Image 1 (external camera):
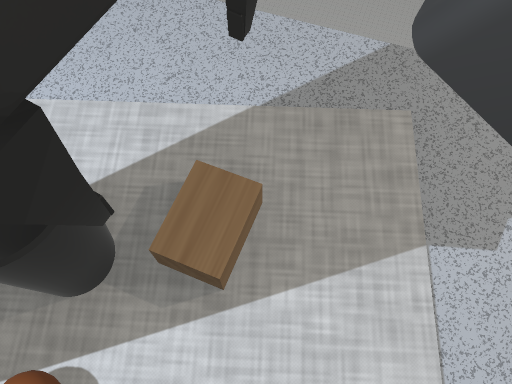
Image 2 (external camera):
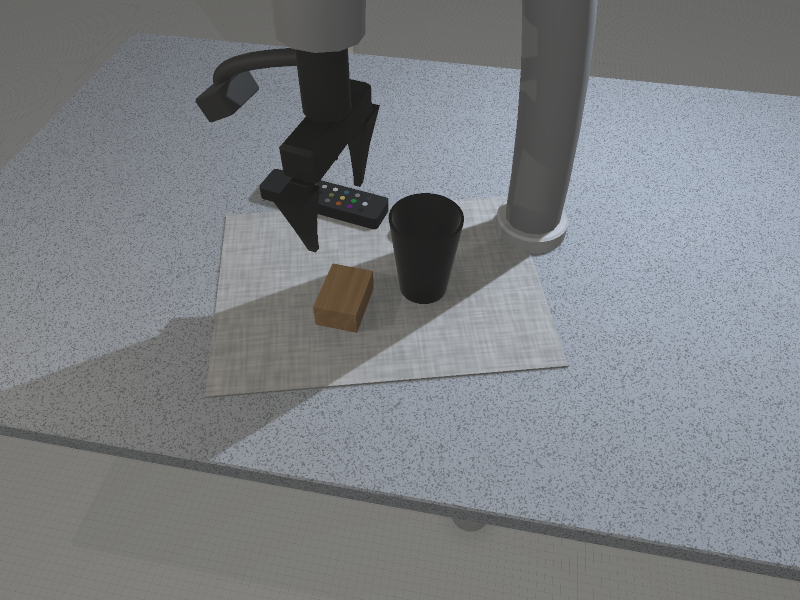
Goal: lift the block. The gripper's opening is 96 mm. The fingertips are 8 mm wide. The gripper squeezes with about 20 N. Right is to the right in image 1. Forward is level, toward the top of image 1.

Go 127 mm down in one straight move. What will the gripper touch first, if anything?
Nothing
